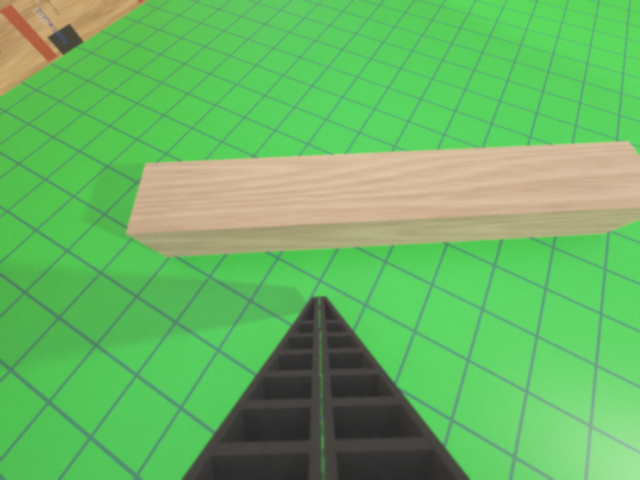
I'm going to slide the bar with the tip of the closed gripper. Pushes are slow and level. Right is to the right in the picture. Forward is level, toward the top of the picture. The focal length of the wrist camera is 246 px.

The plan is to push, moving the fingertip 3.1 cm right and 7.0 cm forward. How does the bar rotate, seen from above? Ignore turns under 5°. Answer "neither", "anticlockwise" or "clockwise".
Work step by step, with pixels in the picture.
The push goes from [319, 306] to [371, 186].
In the picture, it goes mostly up.
The center of mass is at [390, 200]. Projected to the push's height, it's at [387, 208].
The push's line passes left of the center of mass.
Pushing up, left of the center of mass, turns it clockwise.
Answer: clockwise
